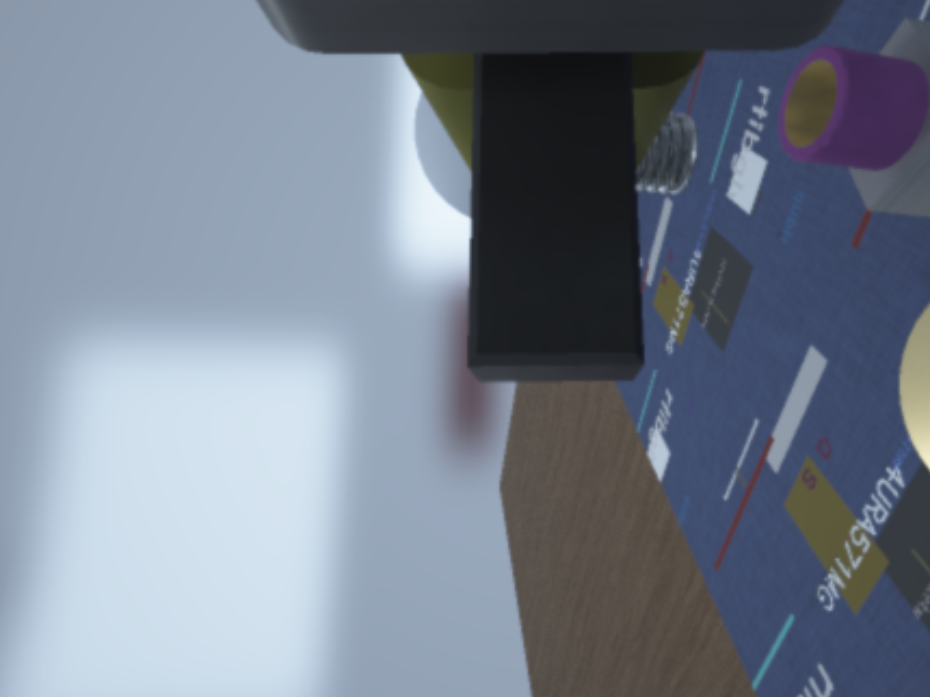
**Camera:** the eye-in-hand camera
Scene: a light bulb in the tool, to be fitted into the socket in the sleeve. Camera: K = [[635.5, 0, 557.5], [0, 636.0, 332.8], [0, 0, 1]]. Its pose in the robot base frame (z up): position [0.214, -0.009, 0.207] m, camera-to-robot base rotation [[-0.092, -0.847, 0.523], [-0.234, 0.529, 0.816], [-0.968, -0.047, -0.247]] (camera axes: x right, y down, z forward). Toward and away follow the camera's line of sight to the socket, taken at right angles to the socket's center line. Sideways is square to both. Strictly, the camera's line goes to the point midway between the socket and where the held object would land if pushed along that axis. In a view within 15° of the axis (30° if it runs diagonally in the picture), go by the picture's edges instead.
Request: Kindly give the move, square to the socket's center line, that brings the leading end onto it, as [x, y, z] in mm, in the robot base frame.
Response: [7.4, -8.7, 0.0]
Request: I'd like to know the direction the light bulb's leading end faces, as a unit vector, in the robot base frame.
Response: [0.03, 0.01, -1.00]
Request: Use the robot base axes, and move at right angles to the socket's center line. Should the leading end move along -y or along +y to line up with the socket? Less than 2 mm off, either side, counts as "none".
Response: -y
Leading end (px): [682, 155]
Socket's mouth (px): [809, 104]
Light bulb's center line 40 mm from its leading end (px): [453, 129]
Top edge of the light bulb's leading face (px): [689, 115]
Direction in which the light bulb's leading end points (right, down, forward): [0.96, 0.03, 0.26]
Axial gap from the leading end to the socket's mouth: 22.8 mm
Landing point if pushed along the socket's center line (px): [795, 169]
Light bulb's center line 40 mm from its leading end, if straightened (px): [453, 126]
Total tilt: 1°
